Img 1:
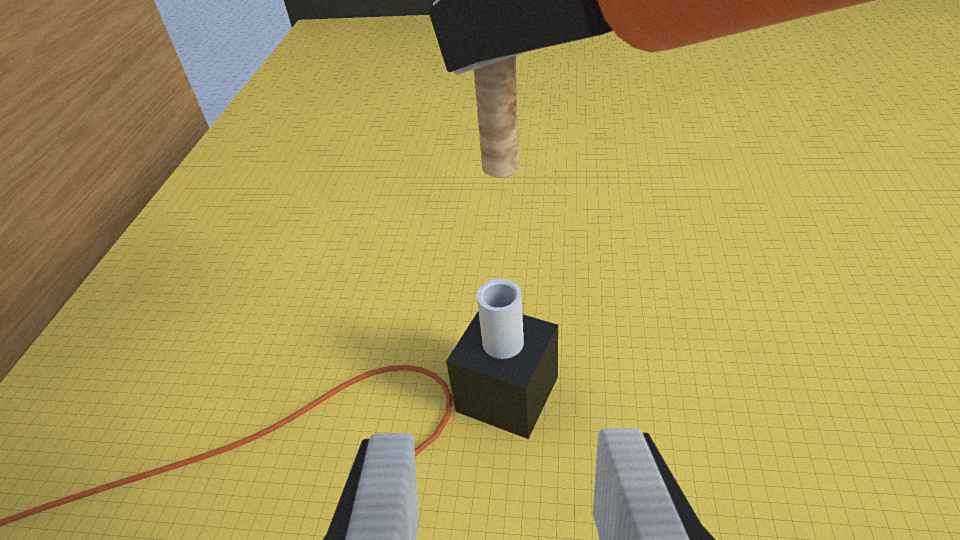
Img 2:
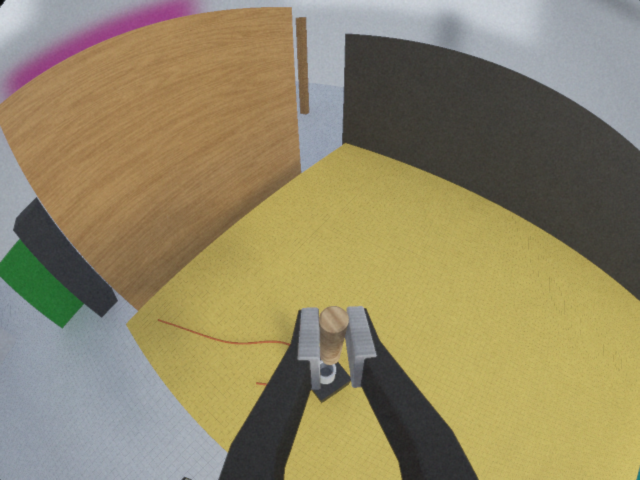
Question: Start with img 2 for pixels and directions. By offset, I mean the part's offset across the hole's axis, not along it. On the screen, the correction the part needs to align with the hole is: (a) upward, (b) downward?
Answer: (a) upward
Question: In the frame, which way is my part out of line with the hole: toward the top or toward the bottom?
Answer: bottom
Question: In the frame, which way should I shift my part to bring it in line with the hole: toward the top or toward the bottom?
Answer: top
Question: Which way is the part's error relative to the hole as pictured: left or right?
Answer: Right
